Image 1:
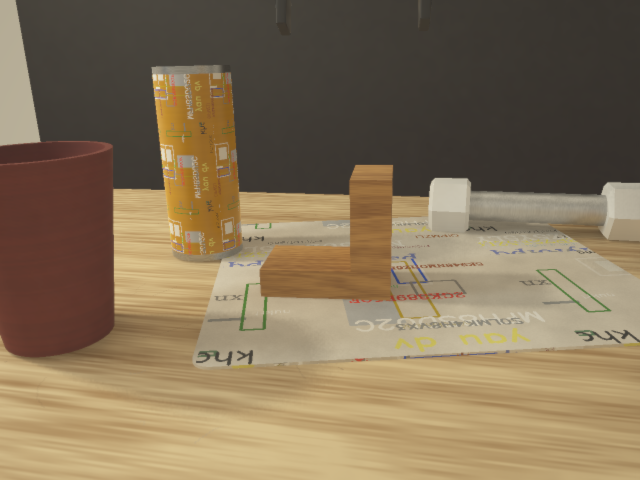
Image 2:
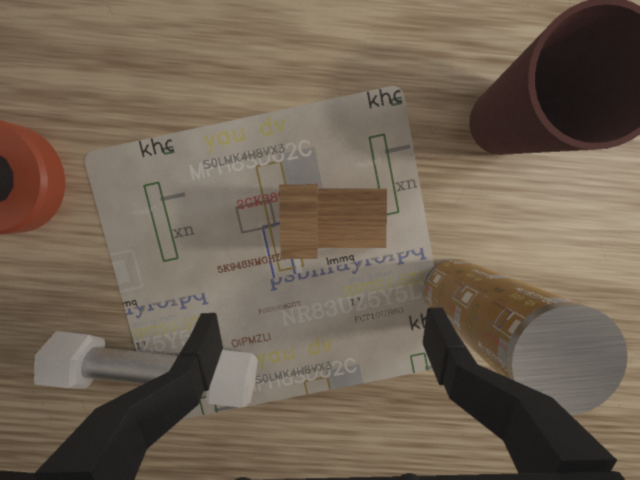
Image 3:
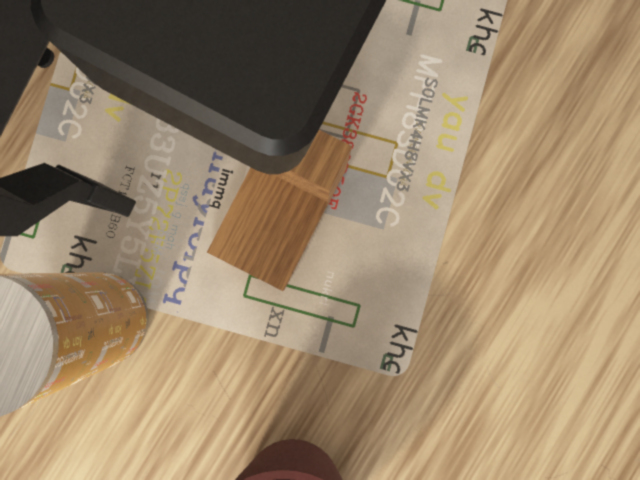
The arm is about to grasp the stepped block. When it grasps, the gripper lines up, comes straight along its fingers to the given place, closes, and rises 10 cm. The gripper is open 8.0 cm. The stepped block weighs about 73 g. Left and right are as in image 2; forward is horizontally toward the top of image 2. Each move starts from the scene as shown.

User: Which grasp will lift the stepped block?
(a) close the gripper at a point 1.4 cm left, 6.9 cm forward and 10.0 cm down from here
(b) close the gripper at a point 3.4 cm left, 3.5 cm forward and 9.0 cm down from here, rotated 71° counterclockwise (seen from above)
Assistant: (a)

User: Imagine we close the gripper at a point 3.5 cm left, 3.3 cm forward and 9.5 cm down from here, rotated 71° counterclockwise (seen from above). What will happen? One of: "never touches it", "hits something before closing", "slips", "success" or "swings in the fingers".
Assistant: slips

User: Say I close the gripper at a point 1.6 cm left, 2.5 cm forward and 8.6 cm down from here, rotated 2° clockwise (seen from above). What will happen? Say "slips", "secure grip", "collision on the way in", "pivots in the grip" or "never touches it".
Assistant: secure grip

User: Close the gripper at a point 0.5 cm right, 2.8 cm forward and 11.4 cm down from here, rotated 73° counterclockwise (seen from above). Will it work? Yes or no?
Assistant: No

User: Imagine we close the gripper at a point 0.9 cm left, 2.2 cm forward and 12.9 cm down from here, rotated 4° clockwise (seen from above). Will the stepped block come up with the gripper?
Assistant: Yes.

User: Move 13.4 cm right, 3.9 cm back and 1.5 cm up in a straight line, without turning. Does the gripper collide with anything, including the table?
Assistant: No.

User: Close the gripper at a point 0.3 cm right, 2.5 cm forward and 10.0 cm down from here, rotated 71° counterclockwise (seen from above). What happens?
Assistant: It slips out as the fingers close.

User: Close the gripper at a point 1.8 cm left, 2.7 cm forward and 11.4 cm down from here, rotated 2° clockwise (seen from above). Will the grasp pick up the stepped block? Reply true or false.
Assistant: true

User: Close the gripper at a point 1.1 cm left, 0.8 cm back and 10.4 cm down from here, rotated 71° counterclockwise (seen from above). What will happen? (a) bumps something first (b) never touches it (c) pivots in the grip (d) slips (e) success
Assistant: a

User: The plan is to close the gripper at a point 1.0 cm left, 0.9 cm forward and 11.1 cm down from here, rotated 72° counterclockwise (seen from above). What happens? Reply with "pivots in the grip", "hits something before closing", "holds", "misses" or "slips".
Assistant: hits something before closing
